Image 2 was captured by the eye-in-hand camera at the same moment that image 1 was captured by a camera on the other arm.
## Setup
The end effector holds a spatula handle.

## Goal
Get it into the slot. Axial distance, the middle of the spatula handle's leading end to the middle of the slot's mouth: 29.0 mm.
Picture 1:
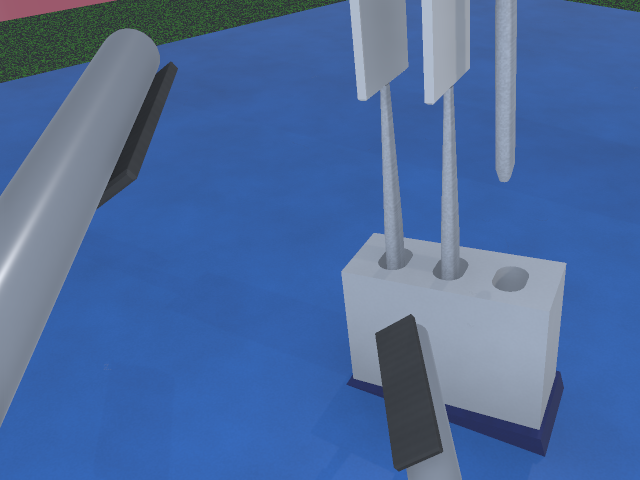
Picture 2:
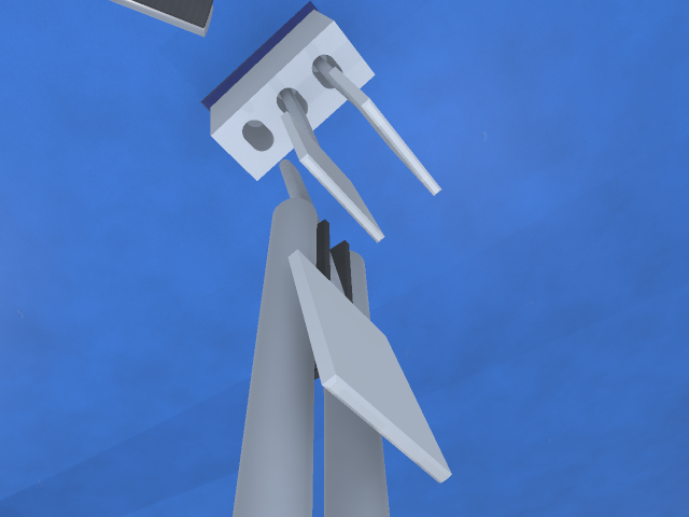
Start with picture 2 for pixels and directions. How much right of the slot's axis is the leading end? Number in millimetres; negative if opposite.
+7.2
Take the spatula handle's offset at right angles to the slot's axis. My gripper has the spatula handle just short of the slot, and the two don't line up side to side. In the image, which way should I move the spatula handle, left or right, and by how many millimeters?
Left, 7.2 mm
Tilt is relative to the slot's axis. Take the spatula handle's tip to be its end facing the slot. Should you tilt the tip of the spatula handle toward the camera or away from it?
toward
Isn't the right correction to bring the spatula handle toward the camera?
Yes
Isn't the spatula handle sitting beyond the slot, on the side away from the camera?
Yes
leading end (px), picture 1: [505, 178]
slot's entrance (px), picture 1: [510, 278]
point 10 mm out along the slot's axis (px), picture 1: [511, 250]
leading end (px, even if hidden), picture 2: [287, 165]
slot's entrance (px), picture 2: [258, 135]
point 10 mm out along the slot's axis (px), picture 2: [260, 143]
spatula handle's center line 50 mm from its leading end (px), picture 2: [308, 219]
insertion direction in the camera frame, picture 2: [-0.21, -0.48, 0.85]
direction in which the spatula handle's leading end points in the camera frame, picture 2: [-0.21, -0.45, 0.87]
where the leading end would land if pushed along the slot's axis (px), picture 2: [278, 141]
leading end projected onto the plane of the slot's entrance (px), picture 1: [502, 263]
